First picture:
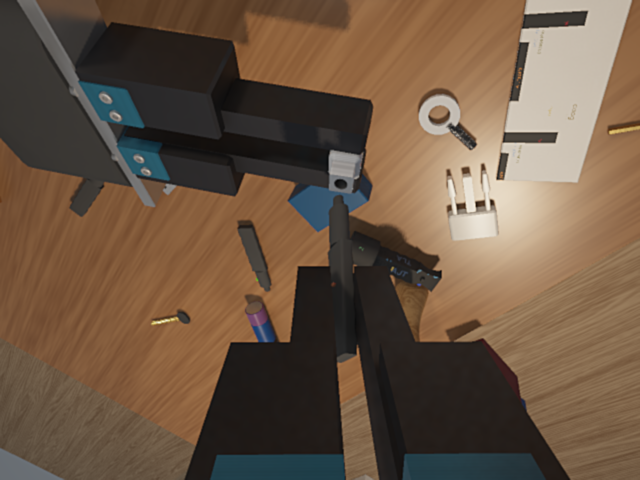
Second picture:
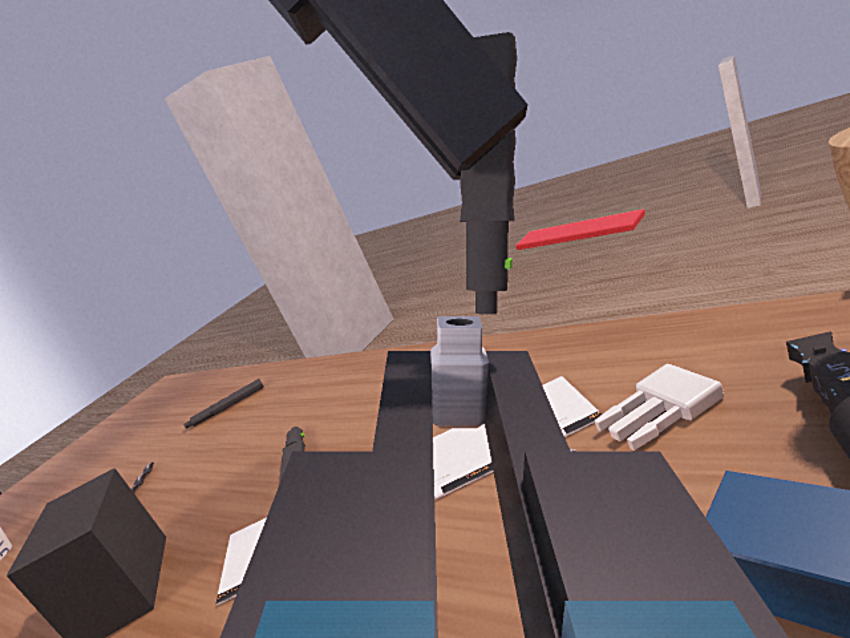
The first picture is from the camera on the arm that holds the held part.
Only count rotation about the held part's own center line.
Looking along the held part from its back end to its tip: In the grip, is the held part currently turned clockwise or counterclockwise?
Clockwise

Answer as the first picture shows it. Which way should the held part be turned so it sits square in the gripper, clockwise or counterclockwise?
Counterclockwise

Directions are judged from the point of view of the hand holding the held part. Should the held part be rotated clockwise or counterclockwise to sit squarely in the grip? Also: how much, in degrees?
23° counterclockwise
